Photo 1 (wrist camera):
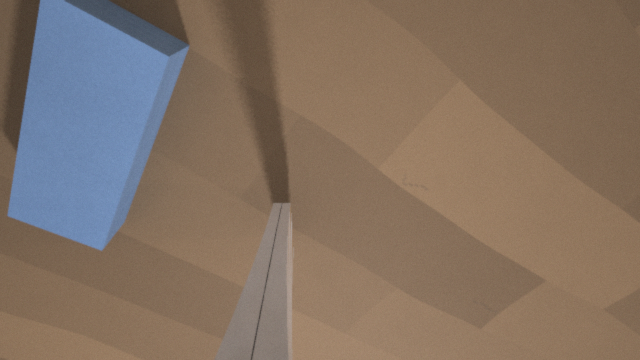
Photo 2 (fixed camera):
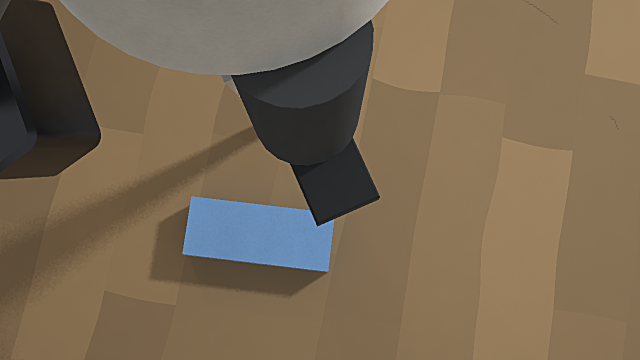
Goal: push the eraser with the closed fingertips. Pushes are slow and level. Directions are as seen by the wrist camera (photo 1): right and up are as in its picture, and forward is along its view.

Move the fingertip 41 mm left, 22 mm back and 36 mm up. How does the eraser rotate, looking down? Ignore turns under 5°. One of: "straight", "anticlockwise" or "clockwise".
anticlockwise
